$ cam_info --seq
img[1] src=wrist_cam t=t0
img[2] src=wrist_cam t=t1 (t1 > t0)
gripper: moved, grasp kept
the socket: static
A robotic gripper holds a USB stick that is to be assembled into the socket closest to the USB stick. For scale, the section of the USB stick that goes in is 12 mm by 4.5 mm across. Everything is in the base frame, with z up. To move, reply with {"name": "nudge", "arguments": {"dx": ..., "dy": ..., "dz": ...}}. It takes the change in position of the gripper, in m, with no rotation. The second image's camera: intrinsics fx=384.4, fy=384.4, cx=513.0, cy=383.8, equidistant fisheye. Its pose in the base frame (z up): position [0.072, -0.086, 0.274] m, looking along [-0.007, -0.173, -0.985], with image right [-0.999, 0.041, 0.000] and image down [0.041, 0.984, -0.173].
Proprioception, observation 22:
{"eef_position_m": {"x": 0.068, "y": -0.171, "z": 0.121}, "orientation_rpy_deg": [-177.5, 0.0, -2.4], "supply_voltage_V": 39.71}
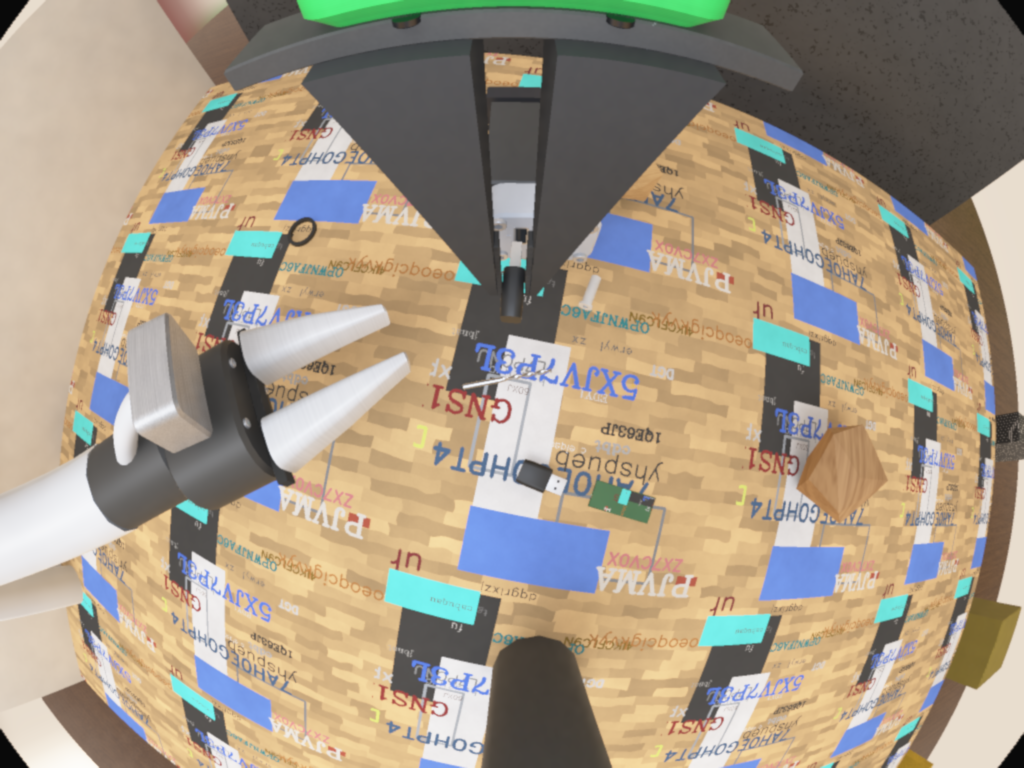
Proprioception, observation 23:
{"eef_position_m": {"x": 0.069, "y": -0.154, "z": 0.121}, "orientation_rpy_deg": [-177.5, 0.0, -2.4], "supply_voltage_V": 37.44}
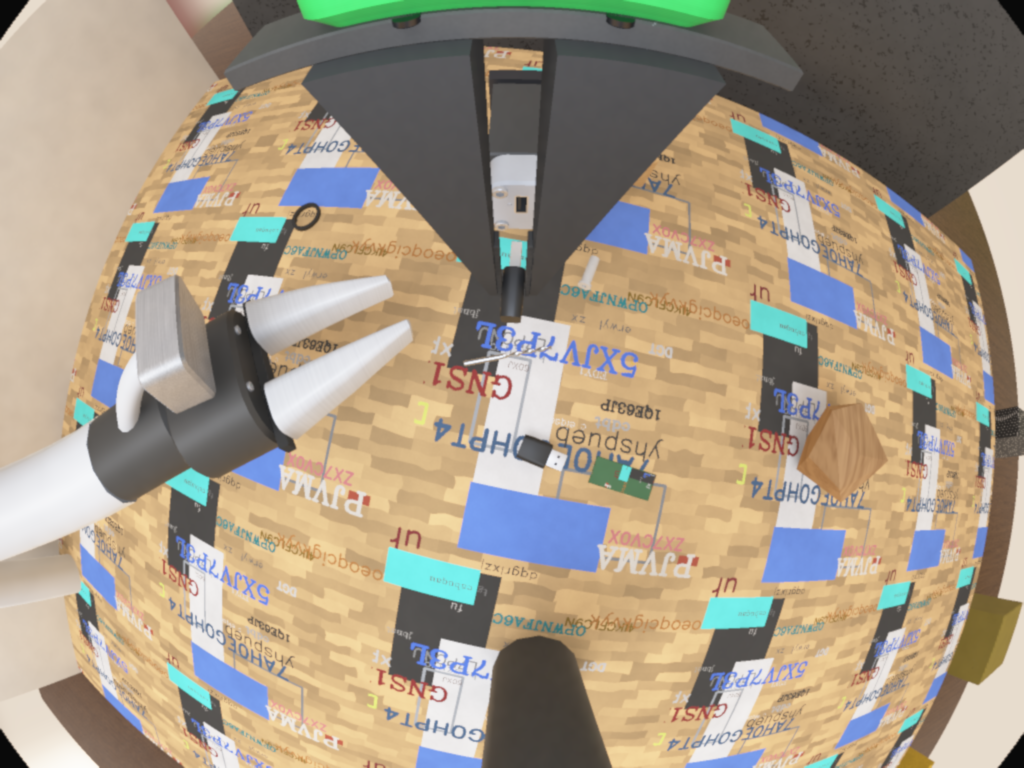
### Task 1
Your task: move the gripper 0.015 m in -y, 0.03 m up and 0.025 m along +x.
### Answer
{"name": "nudge", "arguments": {"dx": 0.025, "dy": -0.015, "dz": 0.030}}

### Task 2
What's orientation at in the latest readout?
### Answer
[-177.5, 0.0, -2.4]

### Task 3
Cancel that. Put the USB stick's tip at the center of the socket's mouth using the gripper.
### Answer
{"name": "nudge", "arguments": {"dx": -0.003, "dy": -0.020, "dz": 0.003}}
